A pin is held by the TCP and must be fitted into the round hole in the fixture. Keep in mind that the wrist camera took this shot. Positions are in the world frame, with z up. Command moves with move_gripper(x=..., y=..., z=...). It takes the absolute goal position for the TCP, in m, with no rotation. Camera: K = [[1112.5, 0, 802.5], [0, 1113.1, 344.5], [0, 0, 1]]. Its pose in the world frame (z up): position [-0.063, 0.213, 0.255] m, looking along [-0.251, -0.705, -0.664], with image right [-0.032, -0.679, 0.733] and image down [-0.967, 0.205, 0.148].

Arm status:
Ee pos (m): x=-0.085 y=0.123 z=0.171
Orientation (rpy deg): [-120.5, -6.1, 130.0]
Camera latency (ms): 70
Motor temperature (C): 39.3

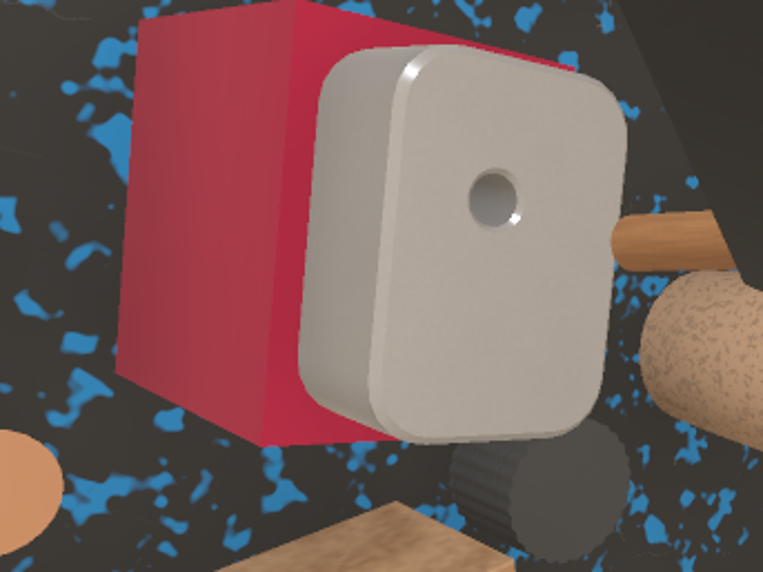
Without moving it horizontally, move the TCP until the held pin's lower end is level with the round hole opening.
move_gripper(x=-0.085, y=0.123, z=0.145)
